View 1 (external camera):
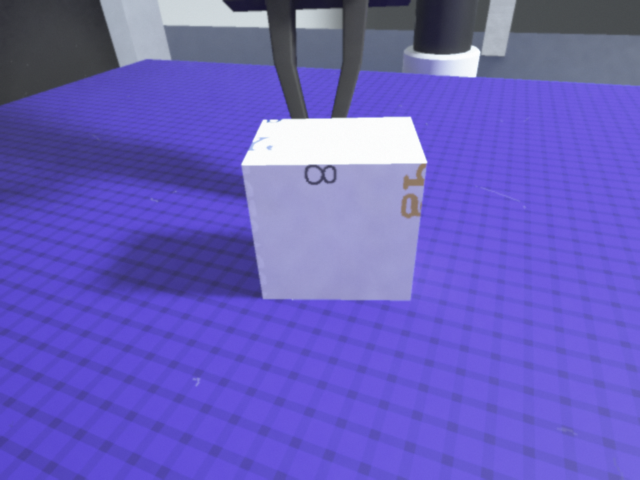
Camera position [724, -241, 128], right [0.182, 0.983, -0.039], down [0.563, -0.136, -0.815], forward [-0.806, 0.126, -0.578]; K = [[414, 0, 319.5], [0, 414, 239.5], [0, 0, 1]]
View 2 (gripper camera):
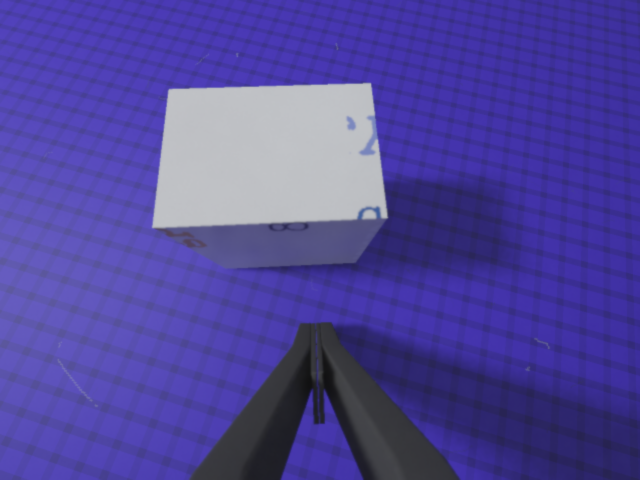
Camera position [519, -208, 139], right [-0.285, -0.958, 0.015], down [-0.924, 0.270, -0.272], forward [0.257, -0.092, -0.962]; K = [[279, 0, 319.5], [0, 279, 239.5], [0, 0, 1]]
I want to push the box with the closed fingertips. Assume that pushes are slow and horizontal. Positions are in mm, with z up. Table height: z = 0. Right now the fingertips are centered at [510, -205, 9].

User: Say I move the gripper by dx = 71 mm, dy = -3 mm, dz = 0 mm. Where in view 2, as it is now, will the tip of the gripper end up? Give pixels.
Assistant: [282, 197]

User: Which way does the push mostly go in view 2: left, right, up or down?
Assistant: up

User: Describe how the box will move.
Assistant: It slides along with almost no turn.
